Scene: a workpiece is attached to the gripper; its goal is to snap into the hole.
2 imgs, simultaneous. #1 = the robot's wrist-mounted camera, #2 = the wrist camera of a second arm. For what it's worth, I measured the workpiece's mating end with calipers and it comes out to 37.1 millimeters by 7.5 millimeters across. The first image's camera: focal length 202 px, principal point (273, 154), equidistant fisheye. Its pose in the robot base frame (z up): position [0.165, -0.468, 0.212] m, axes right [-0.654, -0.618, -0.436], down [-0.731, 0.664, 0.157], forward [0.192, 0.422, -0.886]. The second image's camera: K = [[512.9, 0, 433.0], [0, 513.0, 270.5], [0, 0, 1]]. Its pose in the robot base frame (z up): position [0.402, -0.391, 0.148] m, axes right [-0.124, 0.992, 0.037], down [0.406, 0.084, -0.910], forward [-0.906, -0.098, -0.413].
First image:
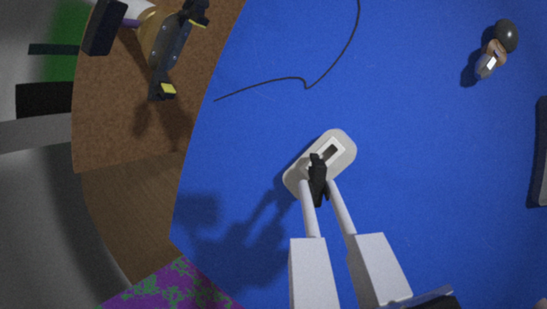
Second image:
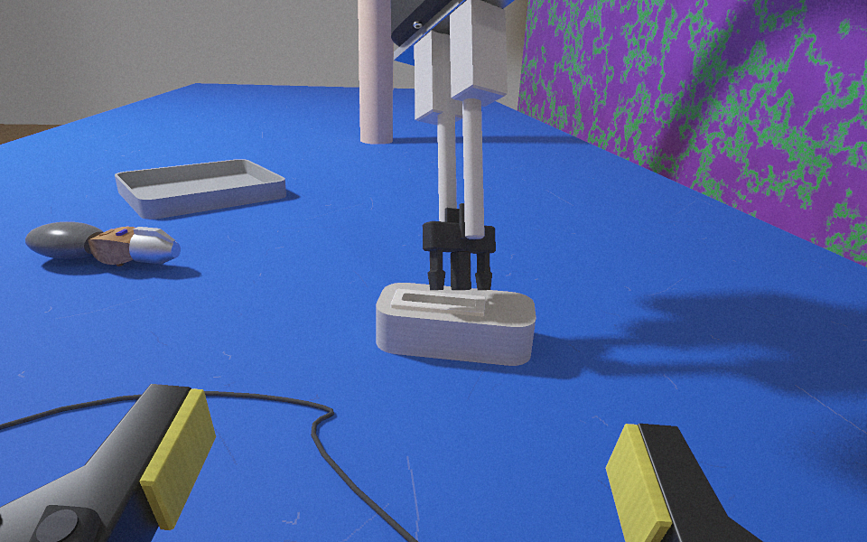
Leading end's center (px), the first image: (312, 169)
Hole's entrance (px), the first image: (321, 159)
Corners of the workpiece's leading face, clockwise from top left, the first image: (309, 152), (317, 153), (314, 184), (306, 184)
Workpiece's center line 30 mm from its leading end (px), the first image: (317, 186)
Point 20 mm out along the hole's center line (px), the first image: (316, 164)
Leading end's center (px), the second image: (461, 290)
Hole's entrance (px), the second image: (439, 299)
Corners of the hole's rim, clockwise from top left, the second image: (403, 292), (476, 299), (475, 307), (400, 300)
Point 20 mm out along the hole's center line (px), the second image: (440, 264)
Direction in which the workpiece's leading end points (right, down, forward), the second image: [0.02, 1.00, -0.07]
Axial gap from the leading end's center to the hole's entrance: 6.4 mm
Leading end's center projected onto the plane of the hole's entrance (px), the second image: (460, 301)
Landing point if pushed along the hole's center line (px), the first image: (313, 167)
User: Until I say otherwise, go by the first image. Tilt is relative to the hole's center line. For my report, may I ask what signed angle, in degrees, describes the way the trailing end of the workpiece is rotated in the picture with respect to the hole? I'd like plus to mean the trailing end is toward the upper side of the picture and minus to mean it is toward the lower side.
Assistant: -14°
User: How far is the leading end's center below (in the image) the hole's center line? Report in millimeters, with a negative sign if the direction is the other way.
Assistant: +8.4
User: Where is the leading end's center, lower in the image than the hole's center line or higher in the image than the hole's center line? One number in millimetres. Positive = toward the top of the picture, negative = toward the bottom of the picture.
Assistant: -8.4
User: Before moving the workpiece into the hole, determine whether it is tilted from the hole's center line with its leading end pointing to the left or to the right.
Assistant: Left
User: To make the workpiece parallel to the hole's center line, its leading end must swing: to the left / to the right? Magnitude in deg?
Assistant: Right, 24°
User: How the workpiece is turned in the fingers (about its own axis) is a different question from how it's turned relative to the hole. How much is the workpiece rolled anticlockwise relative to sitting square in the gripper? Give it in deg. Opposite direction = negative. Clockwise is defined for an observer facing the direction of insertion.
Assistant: 0
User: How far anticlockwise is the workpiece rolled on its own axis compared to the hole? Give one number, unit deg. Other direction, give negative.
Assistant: +40
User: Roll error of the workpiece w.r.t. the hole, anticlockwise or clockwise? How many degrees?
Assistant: Anticlockwise, 40°
